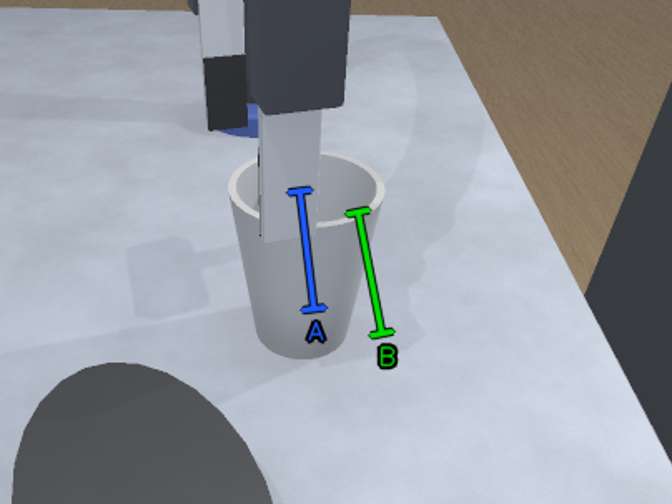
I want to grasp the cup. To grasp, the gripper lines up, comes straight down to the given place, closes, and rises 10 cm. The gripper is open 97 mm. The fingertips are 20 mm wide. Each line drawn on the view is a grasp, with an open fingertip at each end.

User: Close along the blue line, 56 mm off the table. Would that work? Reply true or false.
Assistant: true
